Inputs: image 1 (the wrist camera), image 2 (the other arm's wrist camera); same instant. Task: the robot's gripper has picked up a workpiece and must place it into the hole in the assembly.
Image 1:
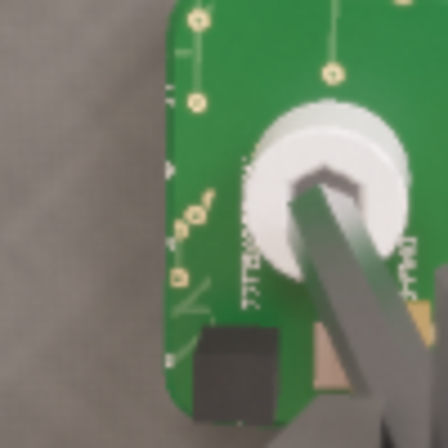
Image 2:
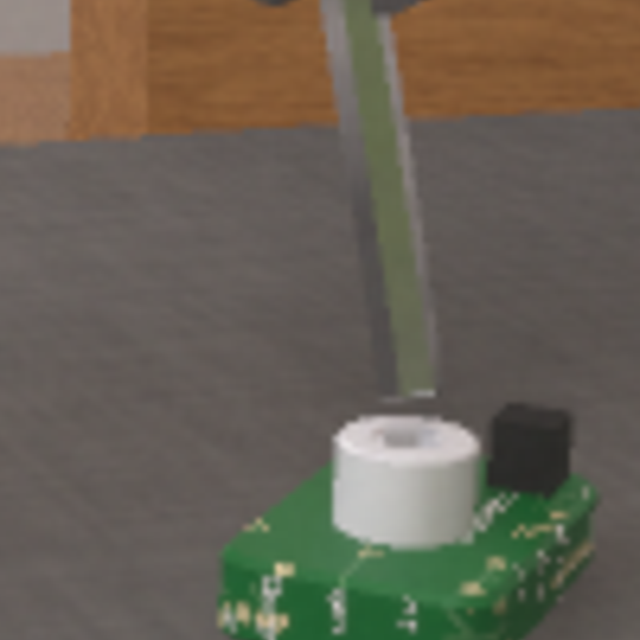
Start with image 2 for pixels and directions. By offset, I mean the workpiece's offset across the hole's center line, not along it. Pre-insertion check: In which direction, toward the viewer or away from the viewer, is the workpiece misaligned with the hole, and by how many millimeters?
Toward the viewer, 1 mm

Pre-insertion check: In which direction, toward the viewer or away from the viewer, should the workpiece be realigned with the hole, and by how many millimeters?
Away from the viewer, 1 mm

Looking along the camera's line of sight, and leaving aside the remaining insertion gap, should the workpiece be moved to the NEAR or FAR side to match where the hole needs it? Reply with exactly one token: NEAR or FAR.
FAR

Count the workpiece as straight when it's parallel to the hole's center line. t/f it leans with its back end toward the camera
false

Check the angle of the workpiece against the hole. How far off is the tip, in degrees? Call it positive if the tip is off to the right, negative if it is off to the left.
+12°

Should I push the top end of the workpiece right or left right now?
Right

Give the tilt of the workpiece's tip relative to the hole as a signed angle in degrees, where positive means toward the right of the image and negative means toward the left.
+12°
